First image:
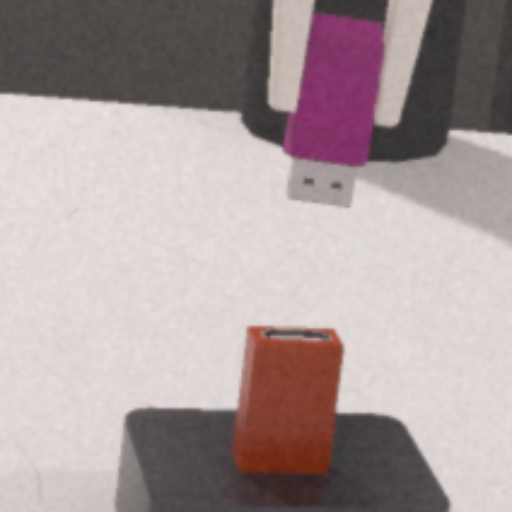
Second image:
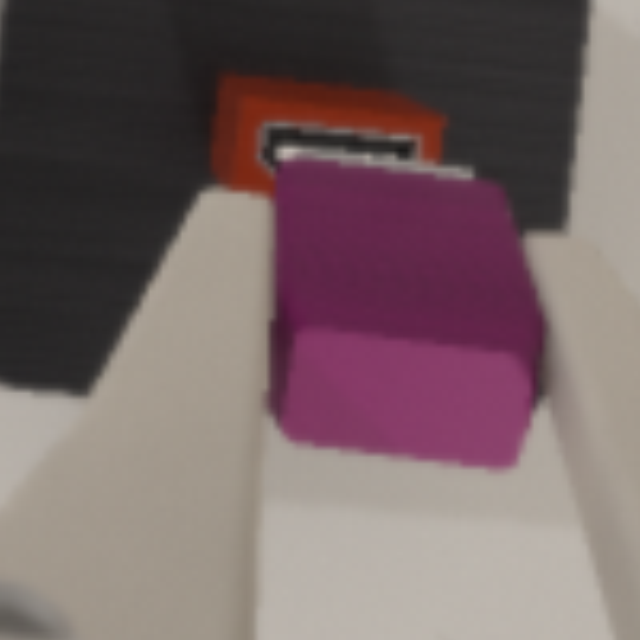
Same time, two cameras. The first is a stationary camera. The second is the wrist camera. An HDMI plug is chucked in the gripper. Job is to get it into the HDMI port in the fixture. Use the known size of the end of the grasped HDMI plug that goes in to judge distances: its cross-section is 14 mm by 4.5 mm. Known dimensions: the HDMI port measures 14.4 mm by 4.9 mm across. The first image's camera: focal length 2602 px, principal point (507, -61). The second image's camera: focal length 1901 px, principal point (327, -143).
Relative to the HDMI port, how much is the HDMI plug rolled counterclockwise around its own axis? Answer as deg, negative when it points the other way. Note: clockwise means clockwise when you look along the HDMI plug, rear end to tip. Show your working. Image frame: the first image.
Across its tip, its midline runs from (285, 197) to (348, 206)
Matched to the HDMI port, that would run from (285, 198) to (348, 206)
So it's rolled about 1° clockwise
=> -1
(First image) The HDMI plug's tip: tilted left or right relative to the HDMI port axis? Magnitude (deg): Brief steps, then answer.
Tip at (317, 202)
30 mm back along its center line: (339, 63)
If it were straight, that would be at (333, 66)
The difference has a component of 5.4 px right
At about 4.7 px/mm, that's 5.4 / 4.7 = 1.1 mm
Its rear end leans asin(1.1 / 30) = 2° that way, so its tip points left
=> 2° left
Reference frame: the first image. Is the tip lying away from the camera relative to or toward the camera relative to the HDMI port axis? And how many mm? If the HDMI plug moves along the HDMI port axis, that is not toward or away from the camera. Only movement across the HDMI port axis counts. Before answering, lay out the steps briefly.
Tip at (317, 202), HDMI port at (295, 334)
Gap along the axis ≈ 30.4 mm
Pushed straight in, it lands at (300, 337)
Its miss has a component of 1.9 px toward the camera
Scale that way ≈ 1.55 px/mm
Offset = 1.9 / 1.55 = 1.2 mm
=> 1.2 mm toward
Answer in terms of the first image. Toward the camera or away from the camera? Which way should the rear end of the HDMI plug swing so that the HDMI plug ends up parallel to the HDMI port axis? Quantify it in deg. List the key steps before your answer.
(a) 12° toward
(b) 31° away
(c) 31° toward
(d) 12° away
If it were straight, the HDMI plug would be seen about 74° from end-on
It's seen about 86° from end-on
Its rear end leans 86 - 74 = 12° away from the camera, so its tip points toward the camera
=> a
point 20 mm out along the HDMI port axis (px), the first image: (306, 246)
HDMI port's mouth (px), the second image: (338, 159)
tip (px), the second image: (380, 184)
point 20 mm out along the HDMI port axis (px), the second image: (368, 186)
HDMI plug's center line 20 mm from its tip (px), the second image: (391, 275)
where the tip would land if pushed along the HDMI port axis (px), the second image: (332, 143)
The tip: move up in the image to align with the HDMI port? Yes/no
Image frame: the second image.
no
